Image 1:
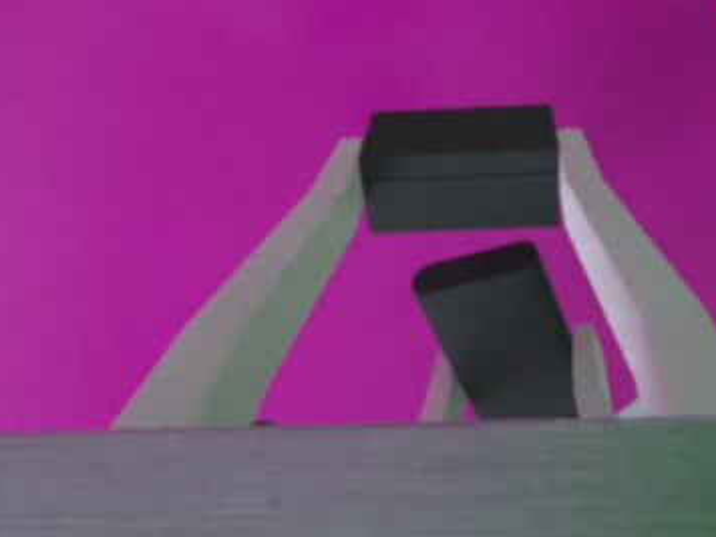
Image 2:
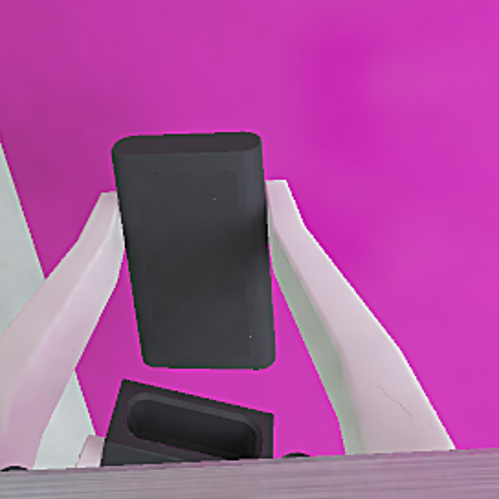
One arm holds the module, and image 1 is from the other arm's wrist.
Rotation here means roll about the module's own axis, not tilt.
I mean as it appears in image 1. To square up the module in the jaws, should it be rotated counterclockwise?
no
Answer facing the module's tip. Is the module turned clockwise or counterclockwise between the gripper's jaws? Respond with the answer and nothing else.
counterclockwise
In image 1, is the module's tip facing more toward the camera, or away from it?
toward
